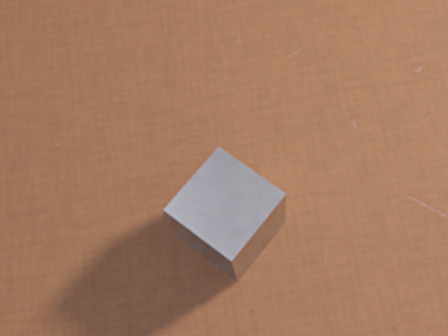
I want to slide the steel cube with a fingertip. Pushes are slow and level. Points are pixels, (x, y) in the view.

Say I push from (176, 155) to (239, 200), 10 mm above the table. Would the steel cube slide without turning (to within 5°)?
No
